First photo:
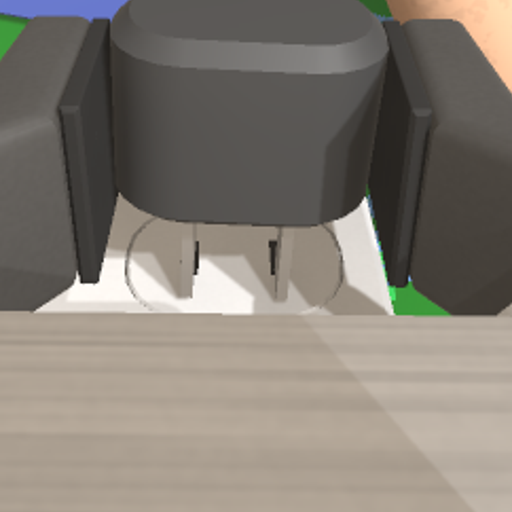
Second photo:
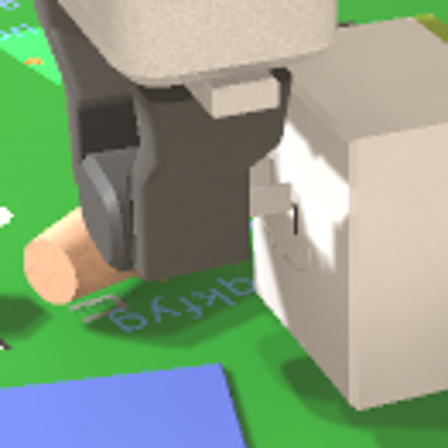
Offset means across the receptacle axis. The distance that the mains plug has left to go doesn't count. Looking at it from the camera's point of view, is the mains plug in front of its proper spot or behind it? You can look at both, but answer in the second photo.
front
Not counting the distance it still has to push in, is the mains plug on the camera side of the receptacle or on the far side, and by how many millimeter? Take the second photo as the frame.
On the camera side, 2.9 mm.
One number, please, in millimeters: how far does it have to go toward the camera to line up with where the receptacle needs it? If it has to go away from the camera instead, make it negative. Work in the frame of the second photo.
-2.9 mm
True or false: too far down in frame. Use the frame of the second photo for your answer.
False
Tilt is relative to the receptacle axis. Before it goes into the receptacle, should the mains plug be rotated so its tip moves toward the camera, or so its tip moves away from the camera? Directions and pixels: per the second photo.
It should be rotated so its tip moves away from the camera.
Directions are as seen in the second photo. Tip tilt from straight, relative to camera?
2° toward the camera.
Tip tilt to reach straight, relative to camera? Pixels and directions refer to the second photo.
2° away from the camera.
